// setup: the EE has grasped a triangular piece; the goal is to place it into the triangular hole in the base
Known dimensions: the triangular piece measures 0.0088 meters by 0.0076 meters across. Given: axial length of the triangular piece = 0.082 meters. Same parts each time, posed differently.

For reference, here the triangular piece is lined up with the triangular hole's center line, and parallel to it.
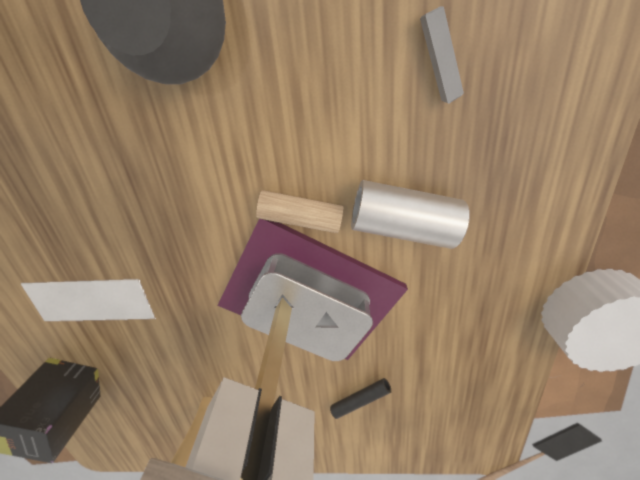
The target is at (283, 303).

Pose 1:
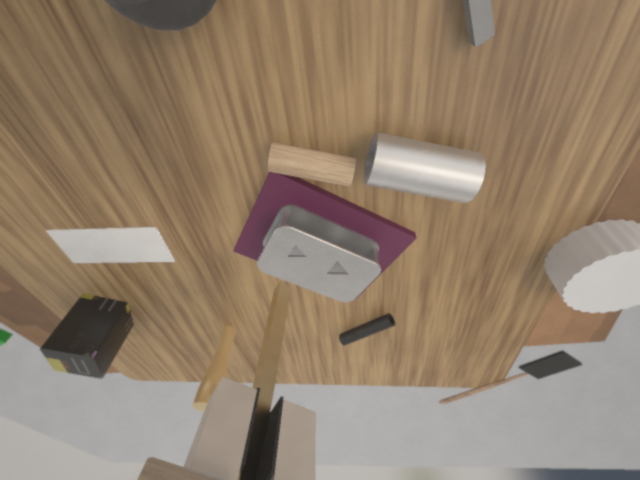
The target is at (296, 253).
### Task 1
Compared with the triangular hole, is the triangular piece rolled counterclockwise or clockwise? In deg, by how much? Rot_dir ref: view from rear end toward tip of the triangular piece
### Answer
1° clockwise
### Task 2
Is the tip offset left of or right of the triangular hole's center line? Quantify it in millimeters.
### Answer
4.2 mm left
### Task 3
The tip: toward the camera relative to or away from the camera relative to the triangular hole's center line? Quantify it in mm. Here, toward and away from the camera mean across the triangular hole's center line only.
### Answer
1.2 mm away

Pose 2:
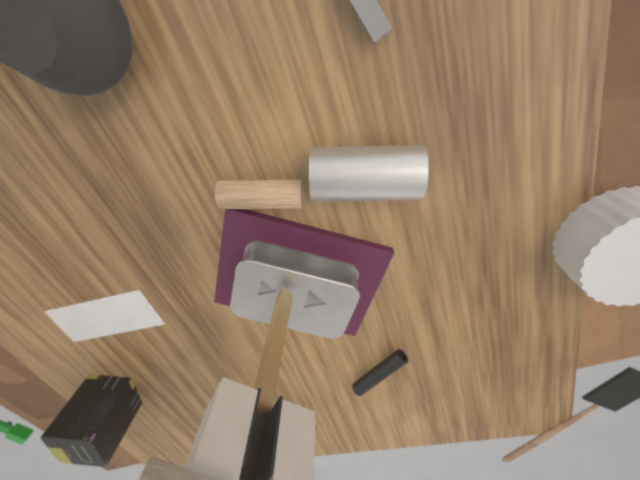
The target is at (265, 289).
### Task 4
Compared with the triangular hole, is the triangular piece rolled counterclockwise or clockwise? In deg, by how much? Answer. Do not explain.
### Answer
13° clockwise
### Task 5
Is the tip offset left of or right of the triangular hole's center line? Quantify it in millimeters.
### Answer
9.9 mm right
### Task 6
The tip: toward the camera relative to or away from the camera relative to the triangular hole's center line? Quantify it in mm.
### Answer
4.3 mm toward
